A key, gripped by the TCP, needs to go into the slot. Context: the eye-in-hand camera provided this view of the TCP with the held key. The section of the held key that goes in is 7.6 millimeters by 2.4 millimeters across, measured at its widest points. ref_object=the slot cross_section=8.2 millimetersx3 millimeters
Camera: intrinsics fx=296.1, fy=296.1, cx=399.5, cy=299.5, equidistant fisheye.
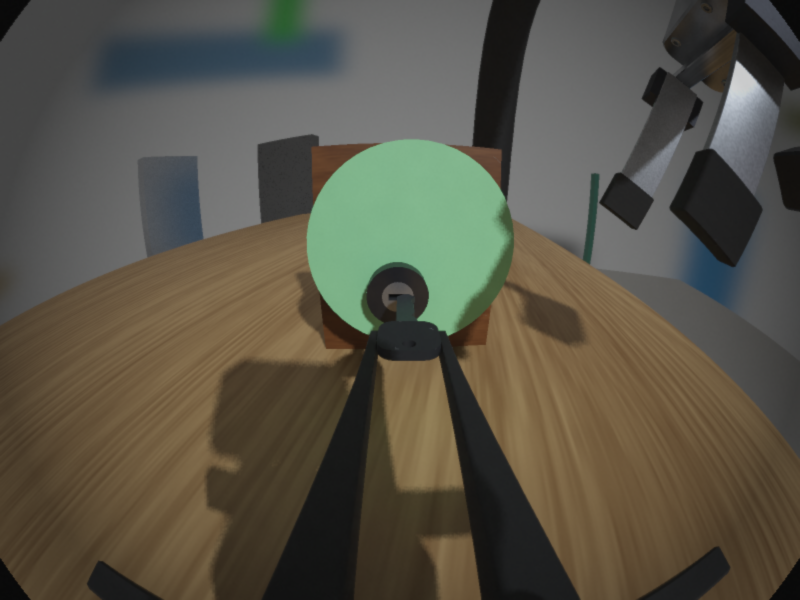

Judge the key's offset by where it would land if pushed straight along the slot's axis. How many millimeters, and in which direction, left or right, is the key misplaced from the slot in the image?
3.5 mm, right

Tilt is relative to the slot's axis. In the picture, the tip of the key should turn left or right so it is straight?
left

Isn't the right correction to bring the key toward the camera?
No

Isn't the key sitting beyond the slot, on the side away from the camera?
No

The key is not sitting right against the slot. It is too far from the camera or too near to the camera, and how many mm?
Too near to the camera, by 2.0 mm.
